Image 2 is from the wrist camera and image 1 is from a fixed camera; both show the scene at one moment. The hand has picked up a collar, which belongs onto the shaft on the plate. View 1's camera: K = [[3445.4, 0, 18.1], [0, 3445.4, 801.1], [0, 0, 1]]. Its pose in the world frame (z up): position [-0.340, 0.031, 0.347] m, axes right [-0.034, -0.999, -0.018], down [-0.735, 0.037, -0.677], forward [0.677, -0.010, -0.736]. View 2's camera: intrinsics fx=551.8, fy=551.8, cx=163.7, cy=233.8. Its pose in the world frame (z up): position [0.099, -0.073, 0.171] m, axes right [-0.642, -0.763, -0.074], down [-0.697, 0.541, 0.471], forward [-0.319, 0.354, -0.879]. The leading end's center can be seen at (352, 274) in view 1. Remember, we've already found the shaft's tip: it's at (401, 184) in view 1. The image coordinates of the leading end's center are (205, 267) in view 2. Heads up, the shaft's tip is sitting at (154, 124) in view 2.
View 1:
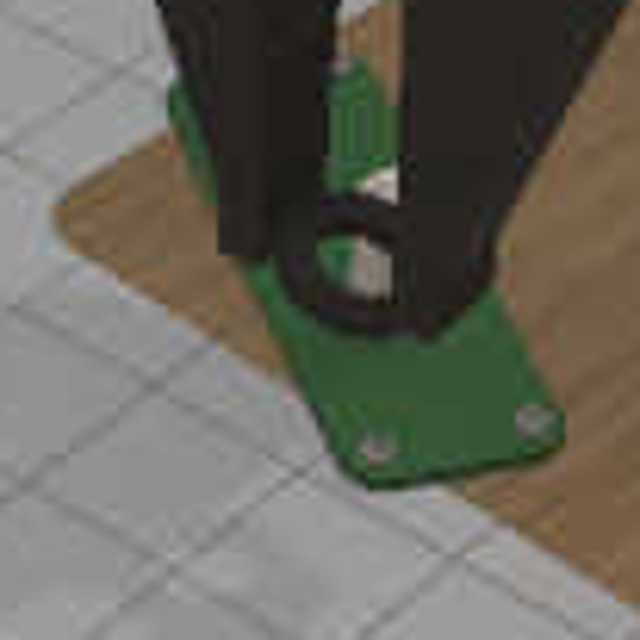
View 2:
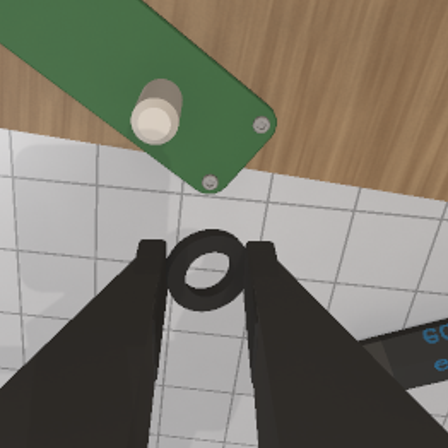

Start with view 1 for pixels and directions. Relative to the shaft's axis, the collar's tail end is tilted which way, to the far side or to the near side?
near side

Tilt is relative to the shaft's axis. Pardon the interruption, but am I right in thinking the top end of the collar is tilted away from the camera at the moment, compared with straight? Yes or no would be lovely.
No

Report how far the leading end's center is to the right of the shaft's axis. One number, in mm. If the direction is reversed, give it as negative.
-6.0

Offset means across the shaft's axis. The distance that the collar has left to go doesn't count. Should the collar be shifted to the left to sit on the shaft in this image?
No

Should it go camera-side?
No.

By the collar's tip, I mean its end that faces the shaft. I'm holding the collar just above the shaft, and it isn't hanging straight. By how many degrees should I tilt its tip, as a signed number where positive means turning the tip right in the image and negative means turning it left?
15.9°

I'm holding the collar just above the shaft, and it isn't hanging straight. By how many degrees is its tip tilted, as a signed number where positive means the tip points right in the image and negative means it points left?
-15.9°
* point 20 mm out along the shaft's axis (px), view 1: (409, 72)
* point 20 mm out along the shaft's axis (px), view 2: (146, 149)
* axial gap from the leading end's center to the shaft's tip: 12.9 mm
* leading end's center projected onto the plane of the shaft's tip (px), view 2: (205, 243)
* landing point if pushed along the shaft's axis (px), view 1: (348, 345)

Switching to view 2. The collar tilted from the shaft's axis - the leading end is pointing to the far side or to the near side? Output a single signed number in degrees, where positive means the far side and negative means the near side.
2.0
